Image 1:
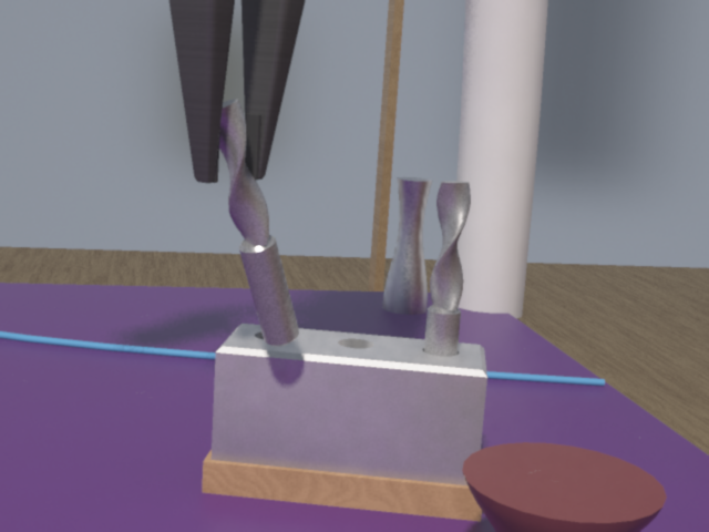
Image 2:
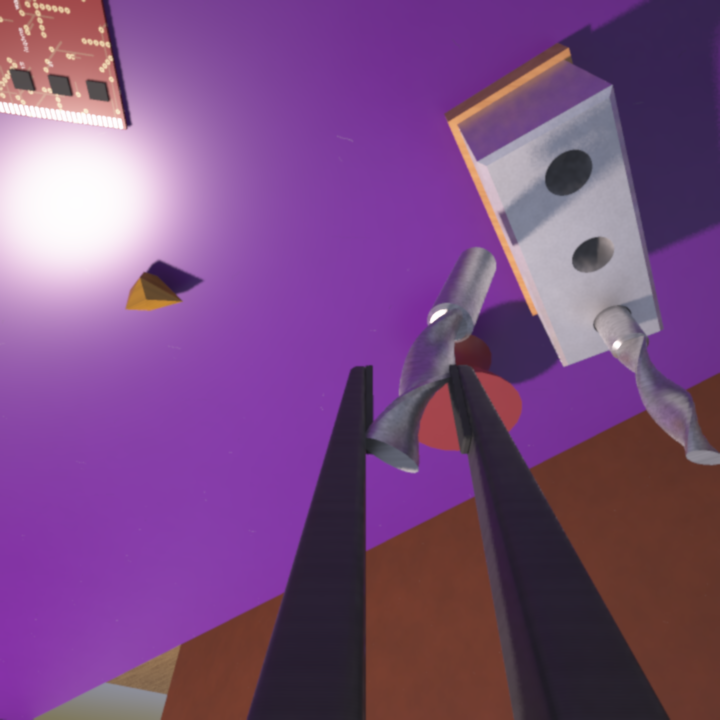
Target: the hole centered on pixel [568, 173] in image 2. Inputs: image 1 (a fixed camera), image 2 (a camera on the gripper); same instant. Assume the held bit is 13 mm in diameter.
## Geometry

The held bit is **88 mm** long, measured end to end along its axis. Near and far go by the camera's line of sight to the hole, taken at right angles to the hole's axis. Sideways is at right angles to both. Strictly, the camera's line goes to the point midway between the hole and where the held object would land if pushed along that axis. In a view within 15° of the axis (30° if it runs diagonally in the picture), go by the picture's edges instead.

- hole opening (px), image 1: (272, 336)
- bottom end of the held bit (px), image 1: (282, 338)
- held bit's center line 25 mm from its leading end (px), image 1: (266, 277)
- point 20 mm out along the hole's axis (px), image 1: (275, 286)
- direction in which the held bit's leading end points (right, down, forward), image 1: [0.19, 0.87, 0.45]
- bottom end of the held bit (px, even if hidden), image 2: (477, 263)
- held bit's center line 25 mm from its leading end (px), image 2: (460, 299)
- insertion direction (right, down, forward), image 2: [0.01, -0.66, 0.75]
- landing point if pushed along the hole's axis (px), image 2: (472, 250)
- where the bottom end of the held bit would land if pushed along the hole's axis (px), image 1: (281, 363)
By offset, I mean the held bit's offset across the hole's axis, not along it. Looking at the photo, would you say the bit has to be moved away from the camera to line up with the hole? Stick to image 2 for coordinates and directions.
No
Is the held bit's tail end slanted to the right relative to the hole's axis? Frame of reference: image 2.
no
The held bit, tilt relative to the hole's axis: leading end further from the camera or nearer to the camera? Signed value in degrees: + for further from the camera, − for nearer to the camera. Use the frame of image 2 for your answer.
+16
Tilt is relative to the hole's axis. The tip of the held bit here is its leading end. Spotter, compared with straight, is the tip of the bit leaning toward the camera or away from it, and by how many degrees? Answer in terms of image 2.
Away from the camera, 16°
